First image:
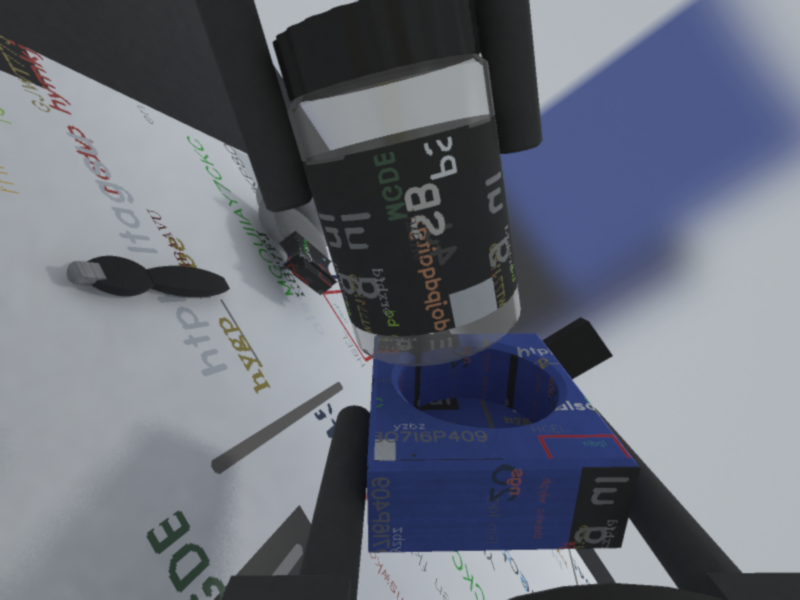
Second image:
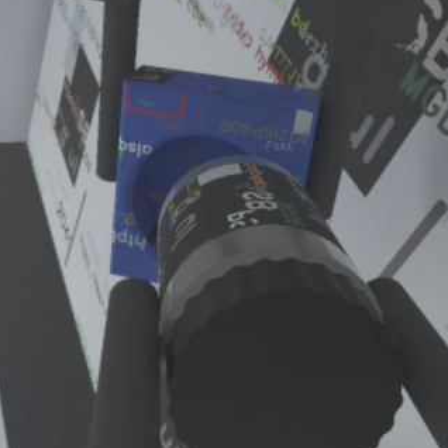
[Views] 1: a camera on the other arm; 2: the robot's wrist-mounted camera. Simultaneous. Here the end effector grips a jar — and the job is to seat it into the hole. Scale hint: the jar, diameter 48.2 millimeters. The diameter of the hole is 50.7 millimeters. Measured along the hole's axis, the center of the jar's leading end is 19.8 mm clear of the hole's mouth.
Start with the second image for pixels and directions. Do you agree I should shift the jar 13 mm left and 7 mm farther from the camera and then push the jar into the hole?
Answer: Not yet. Tilt the jar's rear end 13 deg left and 5 deg farther from the camera, pivoting on its leading end. Then make that move, and guide it straight in.
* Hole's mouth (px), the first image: [476, 375]
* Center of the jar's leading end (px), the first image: [437, 324]
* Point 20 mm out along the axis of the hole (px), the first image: [481, 317]
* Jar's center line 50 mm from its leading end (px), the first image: [399, 149]
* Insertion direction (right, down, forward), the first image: [-0.01, 0.94, 0.34]
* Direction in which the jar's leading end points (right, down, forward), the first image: [0.22, 0.90, 0.38]
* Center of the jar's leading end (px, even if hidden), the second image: [235, 227]
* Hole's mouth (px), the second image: [200, 207]
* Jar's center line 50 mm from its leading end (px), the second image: [262, 314]
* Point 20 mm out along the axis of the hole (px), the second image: [190, 231]
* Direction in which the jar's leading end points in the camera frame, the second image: [-0.04, -0.30, 0.95]
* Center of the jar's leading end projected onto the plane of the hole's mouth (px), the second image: [242, 203]
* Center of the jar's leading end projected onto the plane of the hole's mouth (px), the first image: [434, 382]
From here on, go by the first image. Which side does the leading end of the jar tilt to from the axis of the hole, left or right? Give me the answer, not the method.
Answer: Right
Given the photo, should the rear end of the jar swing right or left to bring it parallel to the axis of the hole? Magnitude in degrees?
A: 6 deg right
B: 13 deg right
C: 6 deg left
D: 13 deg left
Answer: B
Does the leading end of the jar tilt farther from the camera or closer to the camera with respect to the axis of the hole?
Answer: Farther
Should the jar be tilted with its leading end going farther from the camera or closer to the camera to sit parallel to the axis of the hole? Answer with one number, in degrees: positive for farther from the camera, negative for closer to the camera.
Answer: -5
